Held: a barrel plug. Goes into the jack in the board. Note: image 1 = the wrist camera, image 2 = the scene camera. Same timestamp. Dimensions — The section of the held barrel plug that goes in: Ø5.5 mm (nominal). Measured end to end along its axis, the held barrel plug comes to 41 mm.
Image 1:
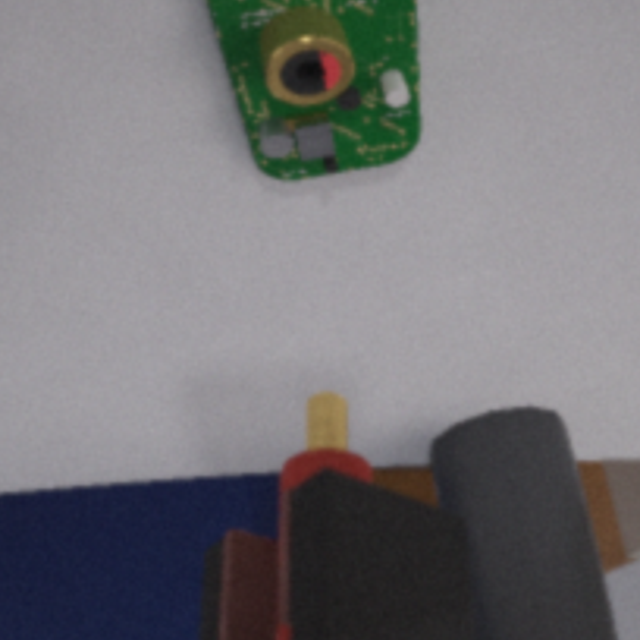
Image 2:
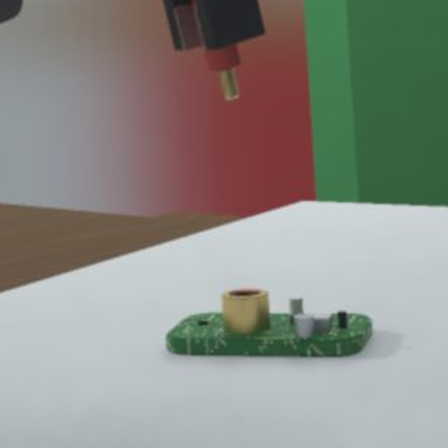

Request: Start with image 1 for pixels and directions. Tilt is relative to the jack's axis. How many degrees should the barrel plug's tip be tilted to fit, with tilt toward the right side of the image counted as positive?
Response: -8°
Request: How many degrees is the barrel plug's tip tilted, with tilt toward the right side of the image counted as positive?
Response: 8°
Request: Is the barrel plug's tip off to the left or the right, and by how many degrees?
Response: The right, 8°
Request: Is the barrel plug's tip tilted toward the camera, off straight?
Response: No.
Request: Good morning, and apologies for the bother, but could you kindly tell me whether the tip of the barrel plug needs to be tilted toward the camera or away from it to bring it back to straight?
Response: Toward
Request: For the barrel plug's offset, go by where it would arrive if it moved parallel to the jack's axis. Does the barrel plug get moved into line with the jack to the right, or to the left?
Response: right
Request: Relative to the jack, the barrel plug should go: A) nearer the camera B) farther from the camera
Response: A
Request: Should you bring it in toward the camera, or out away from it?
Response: In toward the camera
